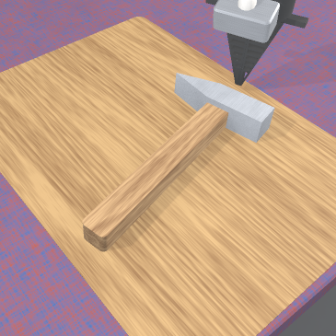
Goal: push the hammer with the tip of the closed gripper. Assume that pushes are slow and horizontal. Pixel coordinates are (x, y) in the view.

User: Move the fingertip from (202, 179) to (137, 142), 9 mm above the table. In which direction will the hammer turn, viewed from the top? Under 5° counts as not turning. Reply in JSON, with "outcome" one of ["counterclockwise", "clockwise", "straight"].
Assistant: {"outcome": "clockwise"}

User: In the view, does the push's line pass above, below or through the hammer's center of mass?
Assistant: Below it

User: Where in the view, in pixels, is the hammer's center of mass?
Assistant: (220, 113)

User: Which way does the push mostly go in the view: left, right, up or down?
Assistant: left
